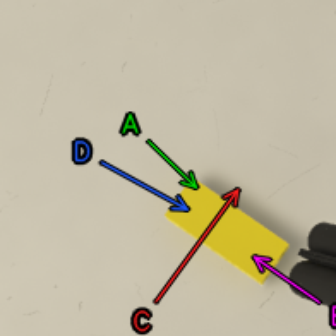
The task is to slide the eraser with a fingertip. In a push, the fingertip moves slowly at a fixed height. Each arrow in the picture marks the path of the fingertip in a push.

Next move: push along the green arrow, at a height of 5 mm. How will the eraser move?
It slides along with almost no turn.
